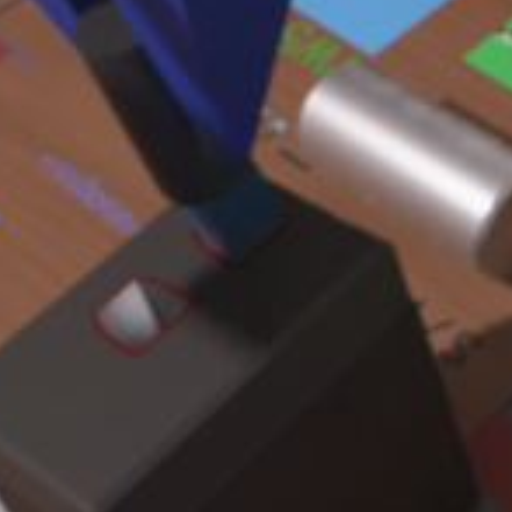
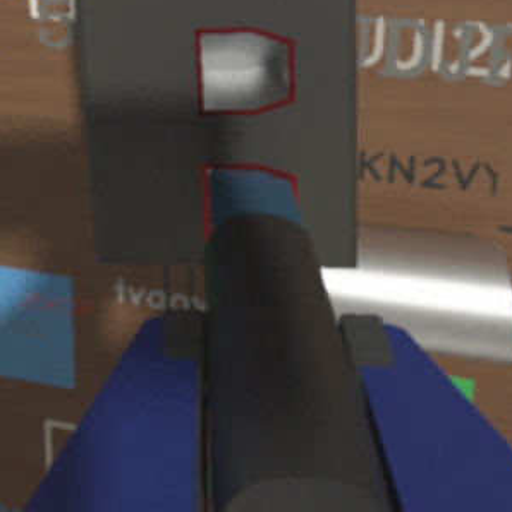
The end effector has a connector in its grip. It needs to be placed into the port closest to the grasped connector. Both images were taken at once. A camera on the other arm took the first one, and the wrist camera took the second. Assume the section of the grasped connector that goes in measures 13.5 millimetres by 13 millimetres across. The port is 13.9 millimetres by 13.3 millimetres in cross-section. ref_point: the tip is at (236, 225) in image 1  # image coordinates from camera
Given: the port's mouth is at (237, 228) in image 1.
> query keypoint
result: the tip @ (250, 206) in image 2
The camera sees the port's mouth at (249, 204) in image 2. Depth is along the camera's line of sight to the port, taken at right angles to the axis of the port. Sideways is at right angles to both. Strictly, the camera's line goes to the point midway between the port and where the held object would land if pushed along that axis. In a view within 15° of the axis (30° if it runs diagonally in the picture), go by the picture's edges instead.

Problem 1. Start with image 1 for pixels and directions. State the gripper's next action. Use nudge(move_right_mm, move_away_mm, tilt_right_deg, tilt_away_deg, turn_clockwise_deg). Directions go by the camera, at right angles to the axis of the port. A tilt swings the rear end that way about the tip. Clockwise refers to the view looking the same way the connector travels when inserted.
nudge(0.0, 0.1, 4, 0, 0)
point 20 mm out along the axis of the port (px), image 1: (204, 149)
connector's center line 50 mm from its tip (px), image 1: (125, 23)
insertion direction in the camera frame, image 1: [0.15, 0.69, 0.70]
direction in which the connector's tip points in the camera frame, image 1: [0.22, 0.66, 0.72]
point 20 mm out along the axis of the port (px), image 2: (259, 301)
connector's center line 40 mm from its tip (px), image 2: (287, 440)
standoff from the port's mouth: 0.6 mm
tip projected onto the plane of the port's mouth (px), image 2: (249, 204)
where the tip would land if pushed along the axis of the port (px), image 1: (237, 228)
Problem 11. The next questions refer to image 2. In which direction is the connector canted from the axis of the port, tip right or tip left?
left
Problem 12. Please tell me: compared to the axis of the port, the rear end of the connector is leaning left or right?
right
